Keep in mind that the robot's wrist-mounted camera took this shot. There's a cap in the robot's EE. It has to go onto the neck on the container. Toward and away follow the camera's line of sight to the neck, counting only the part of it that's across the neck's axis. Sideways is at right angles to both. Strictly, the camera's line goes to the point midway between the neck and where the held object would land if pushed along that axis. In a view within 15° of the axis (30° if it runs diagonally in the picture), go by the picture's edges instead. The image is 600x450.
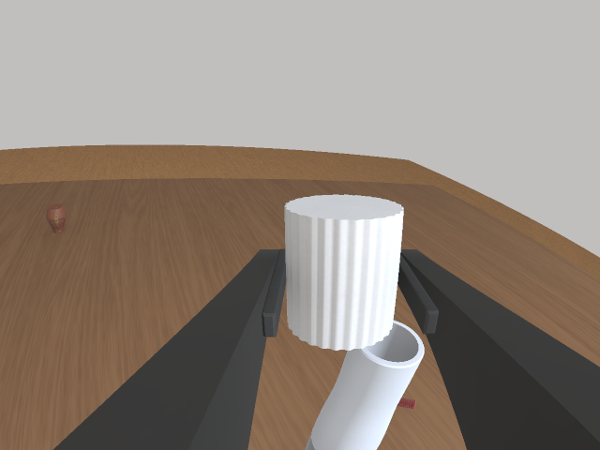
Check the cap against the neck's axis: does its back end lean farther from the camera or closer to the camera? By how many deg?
4° farther

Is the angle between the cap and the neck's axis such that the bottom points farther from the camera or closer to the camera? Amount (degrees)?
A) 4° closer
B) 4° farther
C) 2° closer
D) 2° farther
A

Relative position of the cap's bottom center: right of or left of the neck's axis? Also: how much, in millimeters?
14 mm left

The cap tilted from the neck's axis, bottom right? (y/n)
Yes

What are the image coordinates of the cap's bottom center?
(340, 319)

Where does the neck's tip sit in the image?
(389, 340)

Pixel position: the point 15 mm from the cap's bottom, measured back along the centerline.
(342, 265)

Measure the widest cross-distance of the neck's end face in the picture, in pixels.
71

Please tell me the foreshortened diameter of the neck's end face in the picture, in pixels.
44

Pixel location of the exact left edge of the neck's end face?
(356, 329)

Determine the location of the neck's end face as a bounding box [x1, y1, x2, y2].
[355, 318, 423, 366]

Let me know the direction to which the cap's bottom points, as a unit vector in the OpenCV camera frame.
[0.01, 0.96, 0.26]

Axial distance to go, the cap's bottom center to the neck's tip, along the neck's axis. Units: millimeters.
5 mm

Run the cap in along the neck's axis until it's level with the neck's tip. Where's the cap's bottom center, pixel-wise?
(335, 334)
